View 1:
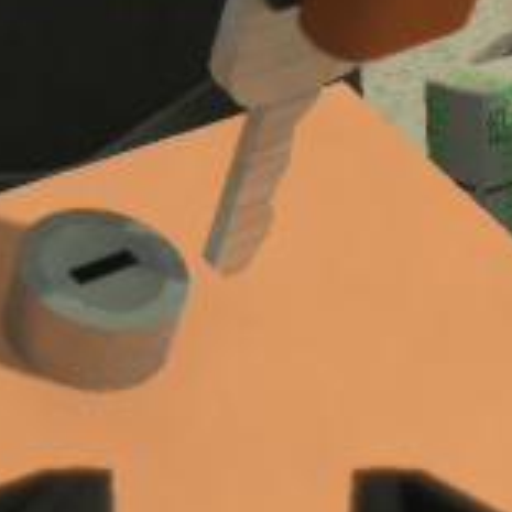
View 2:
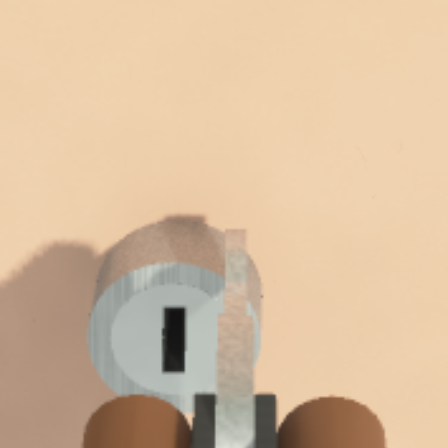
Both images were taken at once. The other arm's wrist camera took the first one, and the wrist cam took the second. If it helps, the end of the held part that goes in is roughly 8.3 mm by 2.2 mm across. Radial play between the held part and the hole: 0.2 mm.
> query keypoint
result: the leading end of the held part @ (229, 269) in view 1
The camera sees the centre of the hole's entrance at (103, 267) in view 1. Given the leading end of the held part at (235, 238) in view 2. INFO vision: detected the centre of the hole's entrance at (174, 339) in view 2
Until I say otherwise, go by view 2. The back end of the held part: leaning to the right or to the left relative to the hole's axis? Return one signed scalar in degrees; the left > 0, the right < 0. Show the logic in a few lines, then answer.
Leading end at (235, 238)
30 mm back along its center line: (234, 402)
If it were straight, that would be at (226, 392)
The difference has a component of 8.8 px to the right
At about 10.58 px/mm, that's 8.8 / 10.58 = 0.8 mm
Its back end leans asin(0.8 / 30) = 2° that way, so its leading end points to the left
Answer: -2
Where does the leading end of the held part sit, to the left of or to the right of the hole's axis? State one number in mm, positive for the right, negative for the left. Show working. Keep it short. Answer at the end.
Leading end at (235, 238), hole at (174, 339)
Gap along the axis ≈ 0.2 mm
Pushed straight in, it lands at (235, 237)
Its miss has a component of 52.7 px to the right
Scale that way ≈ 8.99 px/mm
Offset = 52.7 / 8.99 = 5.9 mm
Answer: 5.9
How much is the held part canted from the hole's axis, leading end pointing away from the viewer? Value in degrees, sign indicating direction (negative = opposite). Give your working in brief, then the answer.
If it were straight, the held part would be seen about 28° from end-on
It's seen about 31° from end-on
Its back end leans 31 - 28 = 3° away from the viewer, so its leading end points toward the viewer
Answer: -3
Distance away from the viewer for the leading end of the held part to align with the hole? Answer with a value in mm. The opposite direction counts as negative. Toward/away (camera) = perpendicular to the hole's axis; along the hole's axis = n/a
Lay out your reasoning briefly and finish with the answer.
View 2: leading end at (235, 238), hole at (174, 339)
View 1: leading end at (229, 269), hole at (103, 267)
Let g be the gap along the axis, d the offset away from view 2's camera, and s the offset to the right in view 2
s ≈ 5.9 mm
In view 2 it looks -11.5 mm out along the axis: 0.53 g + 0.85 d - 0.02 s = -11.5
In view 1 it looks 3.6 mm out along the axis: 0.75 g - 0.46 d - 0.48 s = 3.6
Solving: g = 0.3 mm, d = -13.6 mm
Answer: 13.6
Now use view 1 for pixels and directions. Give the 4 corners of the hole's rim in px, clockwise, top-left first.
(66, 271), (126, 248), (140, 263), (80, 286)
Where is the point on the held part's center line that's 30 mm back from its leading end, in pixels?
(295, 69)
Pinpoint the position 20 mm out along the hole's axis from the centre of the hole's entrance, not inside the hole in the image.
(141, 129)
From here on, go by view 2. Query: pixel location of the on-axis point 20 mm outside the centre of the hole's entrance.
(162, 444)
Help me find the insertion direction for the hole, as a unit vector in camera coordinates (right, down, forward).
[0.01, -0.35, 0.93]
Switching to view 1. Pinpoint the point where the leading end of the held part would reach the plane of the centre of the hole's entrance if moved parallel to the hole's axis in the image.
(228, 270)
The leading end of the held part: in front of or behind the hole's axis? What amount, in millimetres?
behind, 5.7 mm
